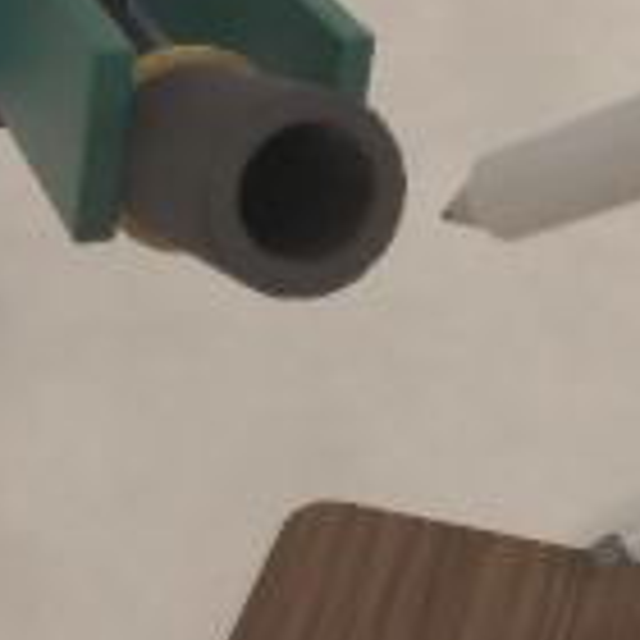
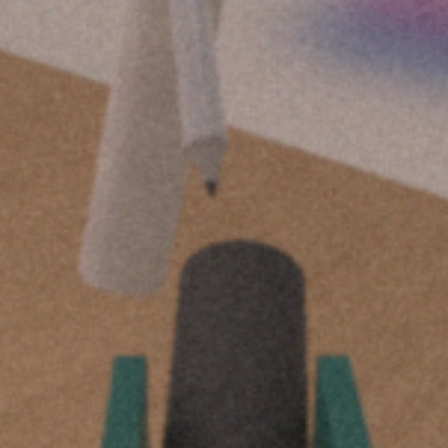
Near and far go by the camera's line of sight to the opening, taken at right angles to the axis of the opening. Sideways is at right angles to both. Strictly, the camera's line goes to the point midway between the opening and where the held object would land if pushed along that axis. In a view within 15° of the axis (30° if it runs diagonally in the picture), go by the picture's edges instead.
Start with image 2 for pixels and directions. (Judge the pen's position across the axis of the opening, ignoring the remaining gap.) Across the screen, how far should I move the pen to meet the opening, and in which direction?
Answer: 6 mm to the right
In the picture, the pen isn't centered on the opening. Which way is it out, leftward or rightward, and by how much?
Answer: Leftward, 6 mm
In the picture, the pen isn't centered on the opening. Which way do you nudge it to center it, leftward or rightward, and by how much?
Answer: Rightward, 6 mm
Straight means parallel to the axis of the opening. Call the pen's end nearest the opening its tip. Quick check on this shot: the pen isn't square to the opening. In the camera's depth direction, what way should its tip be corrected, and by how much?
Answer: Toward the camera, 17.8°
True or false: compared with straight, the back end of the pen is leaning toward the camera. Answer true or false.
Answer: true
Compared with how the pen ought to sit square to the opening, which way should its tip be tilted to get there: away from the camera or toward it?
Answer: Toward it
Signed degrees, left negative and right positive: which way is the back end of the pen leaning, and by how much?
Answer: -9.8°
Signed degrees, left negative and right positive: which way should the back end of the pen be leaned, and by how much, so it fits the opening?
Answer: +9.8°
